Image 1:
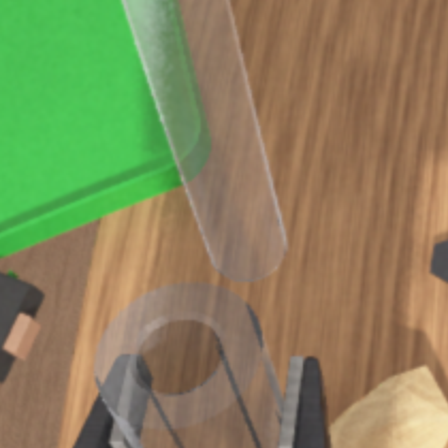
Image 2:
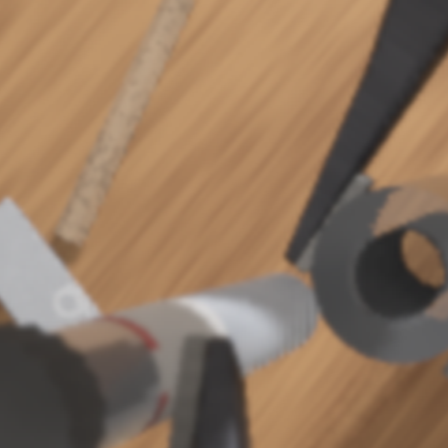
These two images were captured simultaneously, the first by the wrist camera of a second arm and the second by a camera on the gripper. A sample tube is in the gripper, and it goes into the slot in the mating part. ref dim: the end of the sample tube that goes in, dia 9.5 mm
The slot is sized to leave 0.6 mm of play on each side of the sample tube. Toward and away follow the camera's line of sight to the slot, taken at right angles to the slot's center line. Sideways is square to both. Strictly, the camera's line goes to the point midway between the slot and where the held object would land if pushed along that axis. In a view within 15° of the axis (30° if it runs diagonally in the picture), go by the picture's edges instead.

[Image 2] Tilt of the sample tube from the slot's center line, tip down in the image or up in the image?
Down

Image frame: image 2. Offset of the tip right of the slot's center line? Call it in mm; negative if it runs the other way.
-13

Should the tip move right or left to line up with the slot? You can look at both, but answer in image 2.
Right

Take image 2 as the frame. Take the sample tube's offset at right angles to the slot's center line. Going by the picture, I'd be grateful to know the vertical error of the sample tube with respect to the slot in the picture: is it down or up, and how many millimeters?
Down, 4 mm

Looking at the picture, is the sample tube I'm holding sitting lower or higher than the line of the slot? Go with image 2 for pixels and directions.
lower
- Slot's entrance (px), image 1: [176, 352]
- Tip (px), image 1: [250, 253]
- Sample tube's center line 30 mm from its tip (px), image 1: [194, 67]
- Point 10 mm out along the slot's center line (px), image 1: [154, 302]
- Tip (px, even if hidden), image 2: [280, 312]
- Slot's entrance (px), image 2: [398, 275]
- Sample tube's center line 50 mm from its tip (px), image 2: [177, 352]
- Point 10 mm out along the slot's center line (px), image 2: [385, 283]
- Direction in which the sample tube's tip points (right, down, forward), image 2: [0.02, -0.04, 1.00]
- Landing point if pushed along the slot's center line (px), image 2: [289, 307]
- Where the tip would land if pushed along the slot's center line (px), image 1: [257, 280]

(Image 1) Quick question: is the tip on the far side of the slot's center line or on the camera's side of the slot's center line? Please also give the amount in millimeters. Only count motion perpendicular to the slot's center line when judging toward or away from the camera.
Far side, 6 mm

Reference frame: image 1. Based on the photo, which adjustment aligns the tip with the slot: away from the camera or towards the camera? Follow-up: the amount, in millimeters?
Towards, 6 mm

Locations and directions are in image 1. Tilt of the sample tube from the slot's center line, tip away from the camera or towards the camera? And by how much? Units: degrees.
Away, 2°
